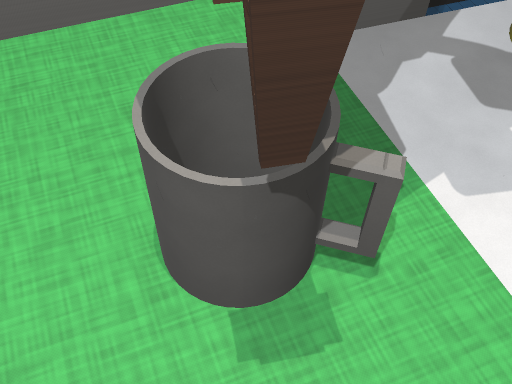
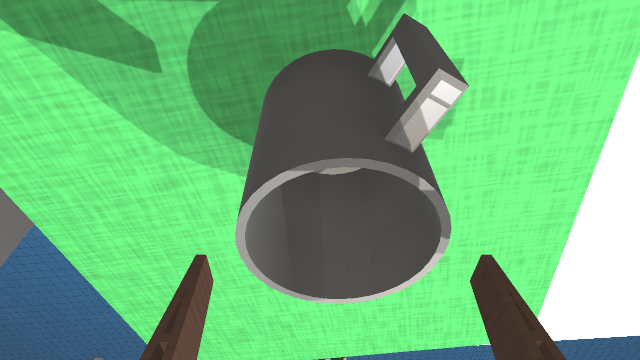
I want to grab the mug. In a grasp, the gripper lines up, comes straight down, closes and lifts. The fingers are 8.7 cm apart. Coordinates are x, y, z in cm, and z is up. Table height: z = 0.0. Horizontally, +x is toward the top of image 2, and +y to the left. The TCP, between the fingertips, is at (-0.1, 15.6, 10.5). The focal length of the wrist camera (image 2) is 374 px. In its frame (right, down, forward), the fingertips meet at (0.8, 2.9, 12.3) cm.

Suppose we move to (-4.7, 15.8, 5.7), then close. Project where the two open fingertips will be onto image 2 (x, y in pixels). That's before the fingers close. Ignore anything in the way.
(243, 247) and (415, 247)

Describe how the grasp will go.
It slips out as the fingers close.

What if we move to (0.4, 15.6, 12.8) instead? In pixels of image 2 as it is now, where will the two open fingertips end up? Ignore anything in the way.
(189, 324) and (506, 323)

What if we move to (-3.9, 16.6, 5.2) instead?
(227, 227) and (400, 228)

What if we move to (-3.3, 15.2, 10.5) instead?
(235, 320) and (463, 319)

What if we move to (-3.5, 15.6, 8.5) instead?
(235, 279) and (438, 279)
